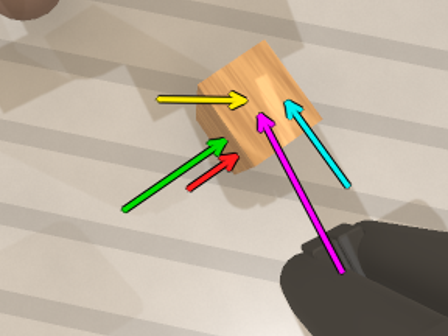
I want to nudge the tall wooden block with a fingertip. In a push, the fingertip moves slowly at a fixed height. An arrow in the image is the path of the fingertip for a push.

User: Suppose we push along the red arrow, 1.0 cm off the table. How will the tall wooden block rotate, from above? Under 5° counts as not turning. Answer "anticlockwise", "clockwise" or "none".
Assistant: anticlockwise
